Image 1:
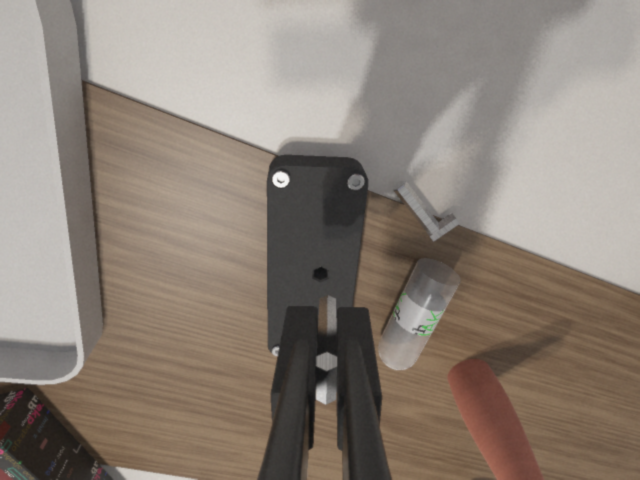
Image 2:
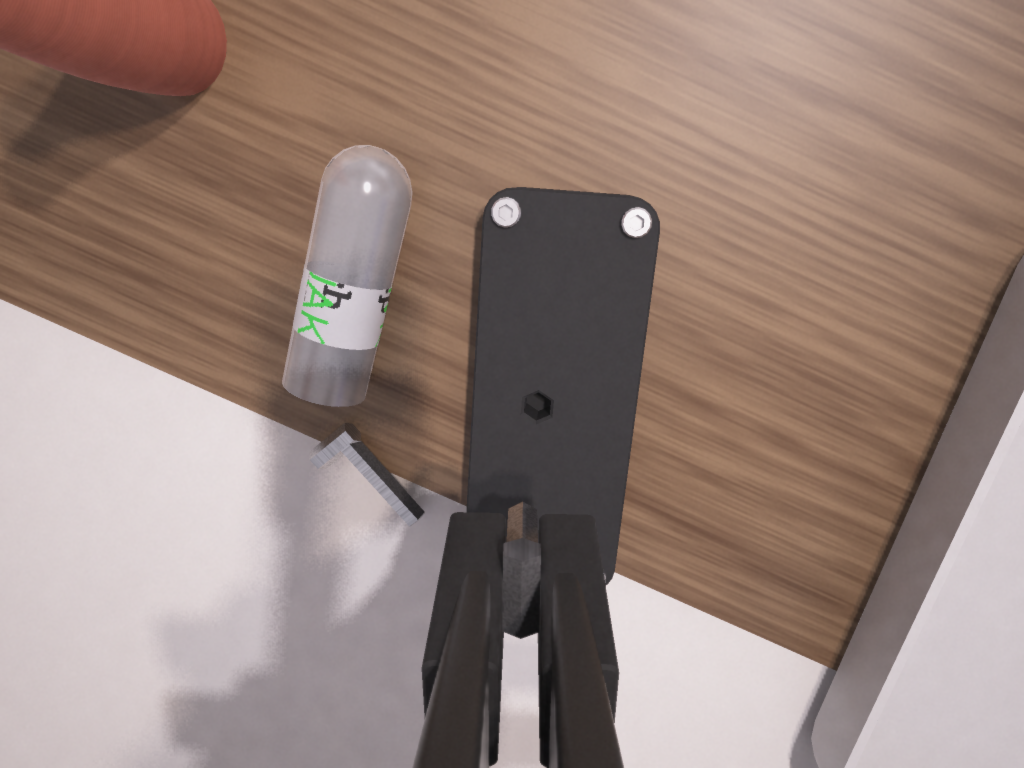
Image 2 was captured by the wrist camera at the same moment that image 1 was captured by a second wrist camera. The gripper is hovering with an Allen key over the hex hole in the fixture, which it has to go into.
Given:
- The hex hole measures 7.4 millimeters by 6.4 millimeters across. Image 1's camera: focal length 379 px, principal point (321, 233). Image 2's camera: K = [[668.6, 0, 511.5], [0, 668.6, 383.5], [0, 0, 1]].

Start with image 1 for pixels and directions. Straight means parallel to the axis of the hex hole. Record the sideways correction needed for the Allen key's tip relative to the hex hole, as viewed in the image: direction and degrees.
Left, 5°
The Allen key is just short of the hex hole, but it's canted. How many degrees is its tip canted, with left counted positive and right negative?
-5°
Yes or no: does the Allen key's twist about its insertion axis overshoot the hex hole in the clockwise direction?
No
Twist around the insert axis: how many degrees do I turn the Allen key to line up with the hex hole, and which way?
3°, clockwise
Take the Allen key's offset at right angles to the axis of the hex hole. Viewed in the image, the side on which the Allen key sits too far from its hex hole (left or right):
Right
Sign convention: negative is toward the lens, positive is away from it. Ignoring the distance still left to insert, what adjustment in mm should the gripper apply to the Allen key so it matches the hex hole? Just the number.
11.7
